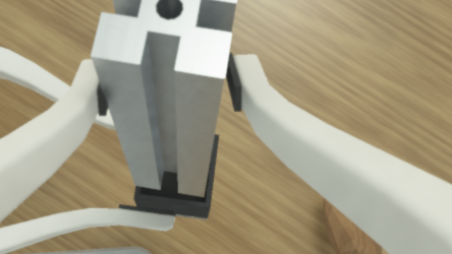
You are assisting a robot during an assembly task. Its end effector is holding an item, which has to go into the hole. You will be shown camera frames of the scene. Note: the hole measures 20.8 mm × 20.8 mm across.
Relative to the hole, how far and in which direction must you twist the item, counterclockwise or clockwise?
Twist it 2° counterclockwise.
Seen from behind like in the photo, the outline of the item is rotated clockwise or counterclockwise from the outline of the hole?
clockwise
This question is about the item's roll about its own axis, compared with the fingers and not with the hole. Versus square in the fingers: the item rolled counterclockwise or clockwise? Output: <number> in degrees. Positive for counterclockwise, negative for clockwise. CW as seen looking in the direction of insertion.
-12
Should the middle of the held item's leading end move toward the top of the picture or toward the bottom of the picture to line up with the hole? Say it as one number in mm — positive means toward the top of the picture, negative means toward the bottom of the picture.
1
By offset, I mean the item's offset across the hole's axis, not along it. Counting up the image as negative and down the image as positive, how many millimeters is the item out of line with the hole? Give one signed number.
+1 mm
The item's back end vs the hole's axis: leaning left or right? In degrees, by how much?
0°
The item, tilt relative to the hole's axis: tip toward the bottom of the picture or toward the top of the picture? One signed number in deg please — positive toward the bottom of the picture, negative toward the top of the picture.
1
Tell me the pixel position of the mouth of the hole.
(177, 165)
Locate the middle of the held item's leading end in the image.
(175, 157)
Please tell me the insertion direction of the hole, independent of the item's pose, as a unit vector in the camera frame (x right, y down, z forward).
[-0.03, 0.36, 0.93]
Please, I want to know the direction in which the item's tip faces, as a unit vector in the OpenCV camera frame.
[-0.03, 0.36, 0.93]
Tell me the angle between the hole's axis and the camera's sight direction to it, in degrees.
13
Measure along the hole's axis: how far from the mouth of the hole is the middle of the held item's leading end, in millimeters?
Can't tell exactly from nearly end-on: about 0 to 20 mm. A side view would settle it.
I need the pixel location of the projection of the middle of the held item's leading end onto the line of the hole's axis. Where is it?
(176, 153)
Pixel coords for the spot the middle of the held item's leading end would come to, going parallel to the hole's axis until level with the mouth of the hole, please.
(175, 169)
